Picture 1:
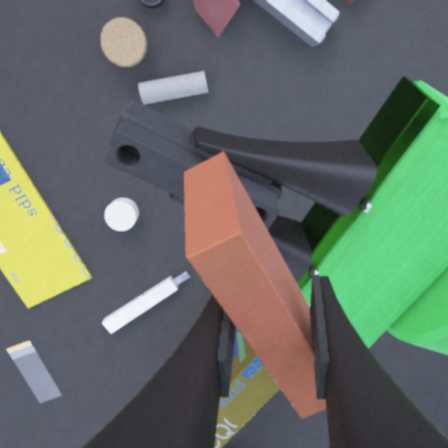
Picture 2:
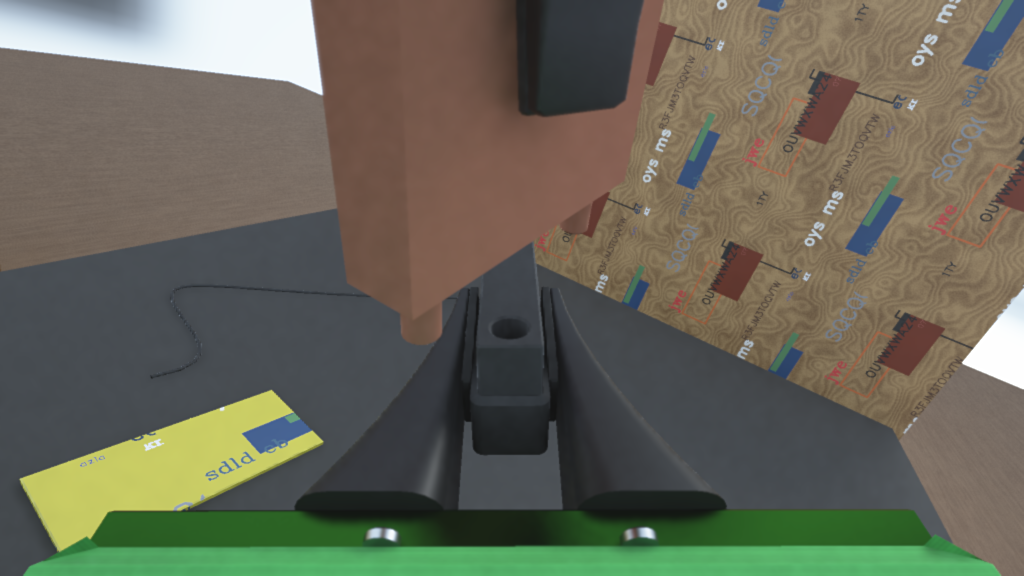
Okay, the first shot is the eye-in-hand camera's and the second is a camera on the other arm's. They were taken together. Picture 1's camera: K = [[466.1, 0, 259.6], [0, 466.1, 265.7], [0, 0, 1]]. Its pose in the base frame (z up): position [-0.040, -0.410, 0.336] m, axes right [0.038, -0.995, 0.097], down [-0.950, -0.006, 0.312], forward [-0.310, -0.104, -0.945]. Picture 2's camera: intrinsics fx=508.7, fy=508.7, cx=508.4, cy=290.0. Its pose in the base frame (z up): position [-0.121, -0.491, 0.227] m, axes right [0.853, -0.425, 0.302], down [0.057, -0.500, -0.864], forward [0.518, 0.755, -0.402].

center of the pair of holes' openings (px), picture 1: (195, 187)
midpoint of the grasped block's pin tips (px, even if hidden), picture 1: (248, 227)
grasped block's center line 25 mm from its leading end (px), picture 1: (260, 273)
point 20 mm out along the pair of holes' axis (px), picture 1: (188, 219)
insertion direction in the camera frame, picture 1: [-0.02, -0.59, 0.81]
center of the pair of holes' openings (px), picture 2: (509, 270)
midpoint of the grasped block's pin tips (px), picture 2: (510, 272)
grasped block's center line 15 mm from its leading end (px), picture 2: (517, 195)
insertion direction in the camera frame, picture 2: [0.00, 0.87, 0.49]
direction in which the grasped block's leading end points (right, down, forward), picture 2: [-0.08, 0.81, 0.58]
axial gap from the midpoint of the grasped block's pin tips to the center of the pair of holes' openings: 10 mm
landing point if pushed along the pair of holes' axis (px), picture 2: (510, 318)
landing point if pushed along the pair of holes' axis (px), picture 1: (248, 212)

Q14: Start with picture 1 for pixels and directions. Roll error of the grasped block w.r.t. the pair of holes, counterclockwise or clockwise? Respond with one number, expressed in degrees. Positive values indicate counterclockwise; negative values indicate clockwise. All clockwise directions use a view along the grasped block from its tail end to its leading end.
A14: -36

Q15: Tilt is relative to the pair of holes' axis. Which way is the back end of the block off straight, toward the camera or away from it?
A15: Toward the camera, by 2°.

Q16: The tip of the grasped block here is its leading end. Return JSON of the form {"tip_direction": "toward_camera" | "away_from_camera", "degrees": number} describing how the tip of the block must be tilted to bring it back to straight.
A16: {"tip_direction": "toward_camera", "degrees": 2}

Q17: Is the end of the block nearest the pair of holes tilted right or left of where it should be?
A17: left

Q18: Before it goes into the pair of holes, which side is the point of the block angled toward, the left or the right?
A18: It's angled toward the left.

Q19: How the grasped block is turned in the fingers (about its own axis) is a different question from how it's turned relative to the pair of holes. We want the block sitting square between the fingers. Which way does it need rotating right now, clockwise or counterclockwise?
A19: It needs rotating clockwise, by 25°.

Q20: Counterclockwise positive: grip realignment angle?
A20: -25°

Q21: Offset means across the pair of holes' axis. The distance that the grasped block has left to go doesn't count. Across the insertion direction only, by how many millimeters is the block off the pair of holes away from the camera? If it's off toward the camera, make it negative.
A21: +7 mm

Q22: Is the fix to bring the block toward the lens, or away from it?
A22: Toward the lens, 7 mm.
